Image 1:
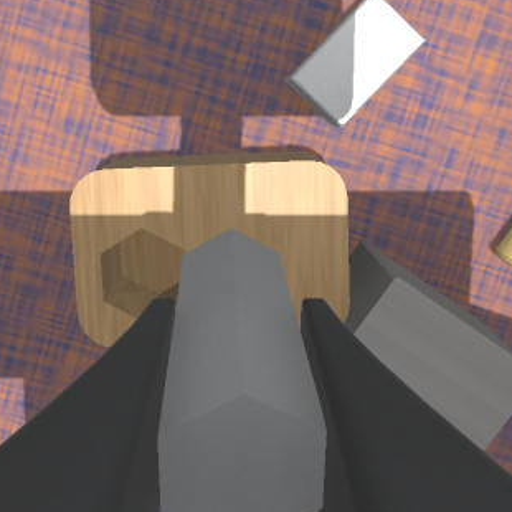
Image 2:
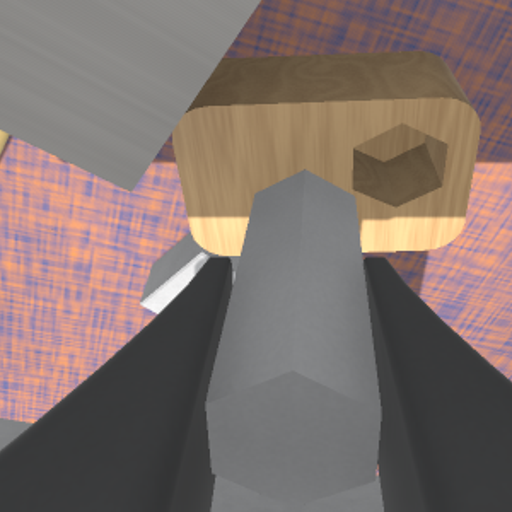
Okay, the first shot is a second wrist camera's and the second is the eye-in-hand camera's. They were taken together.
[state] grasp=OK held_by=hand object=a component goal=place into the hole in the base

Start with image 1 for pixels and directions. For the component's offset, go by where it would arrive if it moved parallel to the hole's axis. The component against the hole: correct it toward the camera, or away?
away
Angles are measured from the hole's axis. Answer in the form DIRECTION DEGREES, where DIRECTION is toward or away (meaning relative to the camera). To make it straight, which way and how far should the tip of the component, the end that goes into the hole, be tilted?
away 8.3
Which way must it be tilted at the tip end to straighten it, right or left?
right
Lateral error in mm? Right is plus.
19.1 mm
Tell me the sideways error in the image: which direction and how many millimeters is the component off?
Right, 19.1 mm
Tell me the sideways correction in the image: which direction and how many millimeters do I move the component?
Left, 19.1 mm
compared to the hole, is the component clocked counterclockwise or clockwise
clockwise
